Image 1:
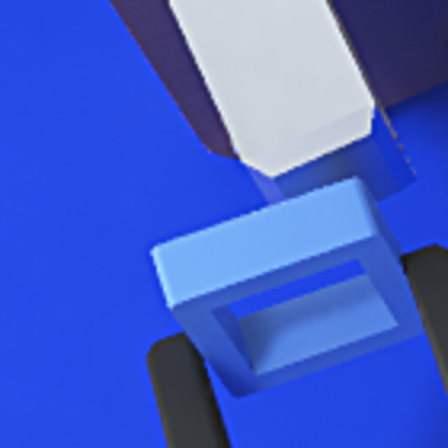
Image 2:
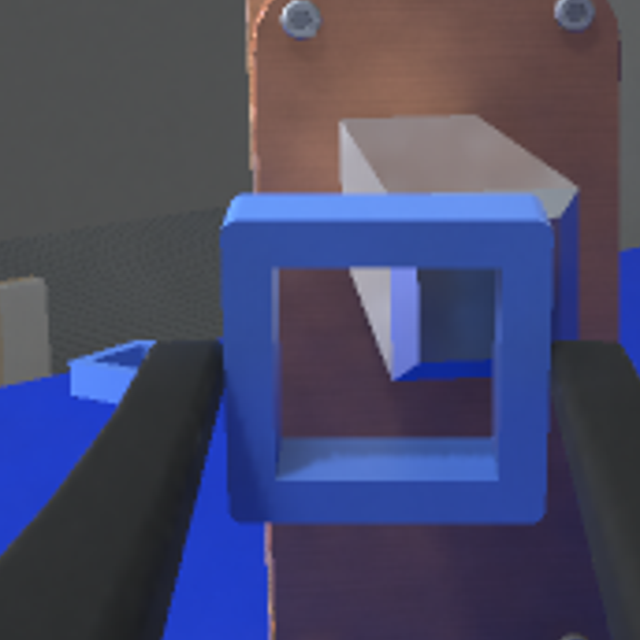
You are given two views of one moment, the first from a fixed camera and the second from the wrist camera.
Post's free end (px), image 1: (338, 184)
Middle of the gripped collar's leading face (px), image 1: (286, 260)
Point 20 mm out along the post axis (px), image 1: (400, 316)
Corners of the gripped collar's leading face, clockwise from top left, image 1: (147, 247), (360, 173), (417, 272), (216, 343)
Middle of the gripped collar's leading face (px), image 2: (386, 340)
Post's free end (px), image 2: (489, 290)
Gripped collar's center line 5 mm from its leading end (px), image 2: (386, 362)
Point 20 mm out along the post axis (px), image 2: (535, 351)
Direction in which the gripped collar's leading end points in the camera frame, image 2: [0.00, -0.29, 0.96]
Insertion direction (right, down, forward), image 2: [-0.10, -0.19, 0.98]
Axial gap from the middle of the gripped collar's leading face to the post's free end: 4.6 mm
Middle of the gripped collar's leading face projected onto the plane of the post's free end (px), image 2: (381, 326)
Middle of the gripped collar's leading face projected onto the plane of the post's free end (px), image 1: (272, 229)
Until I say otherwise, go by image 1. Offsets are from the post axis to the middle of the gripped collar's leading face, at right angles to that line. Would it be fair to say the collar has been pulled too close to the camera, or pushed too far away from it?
pushed
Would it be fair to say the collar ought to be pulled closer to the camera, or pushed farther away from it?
pulled
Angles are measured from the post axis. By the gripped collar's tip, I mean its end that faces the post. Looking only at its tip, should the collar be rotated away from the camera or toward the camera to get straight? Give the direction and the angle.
Away from the camera, 6°
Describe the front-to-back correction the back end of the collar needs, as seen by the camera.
Leaning toward the camera
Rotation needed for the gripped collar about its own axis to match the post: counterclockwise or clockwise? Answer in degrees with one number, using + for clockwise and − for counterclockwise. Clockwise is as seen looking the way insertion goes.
-1
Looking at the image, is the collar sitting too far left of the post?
Yes
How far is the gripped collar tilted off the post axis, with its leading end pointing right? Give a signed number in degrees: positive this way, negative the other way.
+5
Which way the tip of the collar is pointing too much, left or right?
It points too much to the right.
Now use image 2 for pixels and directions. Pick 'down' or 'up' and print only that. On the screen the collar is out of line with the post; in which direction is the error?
down
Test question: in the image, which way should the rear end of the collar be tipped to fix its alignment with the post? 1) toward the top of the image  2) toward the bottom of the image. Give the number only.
1
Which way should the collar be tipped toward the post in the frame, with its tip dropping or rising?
dropping
